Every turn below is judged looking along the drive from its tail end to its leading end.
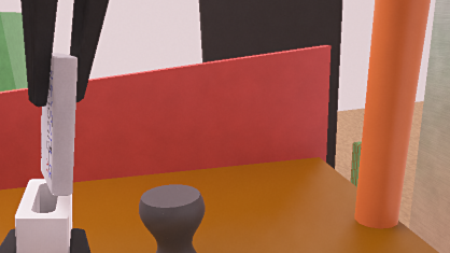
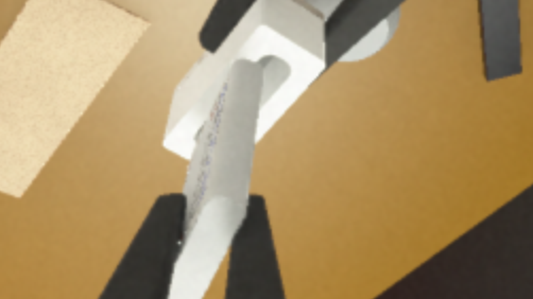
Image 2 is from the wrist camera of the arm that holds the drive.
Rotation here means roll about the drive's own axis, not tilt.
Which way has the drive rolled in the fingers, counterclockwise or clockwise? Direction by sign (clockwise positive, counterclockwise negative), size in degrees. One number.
22
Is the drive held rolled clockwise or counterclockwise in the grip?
clockwise
